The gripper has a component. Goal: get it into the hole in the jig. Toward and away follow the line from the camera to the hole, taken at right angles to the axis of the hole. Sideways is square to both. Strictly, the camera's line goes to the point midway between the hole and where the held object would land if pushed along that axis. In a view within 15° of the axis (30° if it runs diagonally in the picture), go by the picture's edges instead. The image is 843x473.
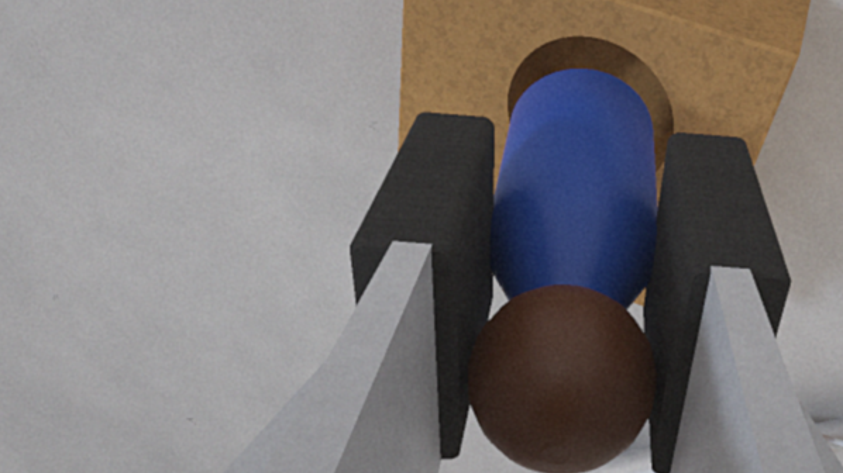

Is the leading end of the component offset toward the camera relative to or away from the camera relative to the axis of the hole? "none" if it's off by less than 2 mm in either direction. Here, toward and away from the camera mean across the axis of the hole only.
none
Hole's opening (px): (588, 120)
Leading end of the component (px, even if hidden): (581, 133)
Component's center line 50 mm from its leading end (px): (558, 423)
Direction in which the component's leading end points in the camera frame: [0.04, -0.65, 0.76]
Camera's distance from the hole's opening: 11.1 cm
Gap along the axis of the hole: 3.3 mm
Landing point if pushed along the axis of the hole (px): (588, 122)
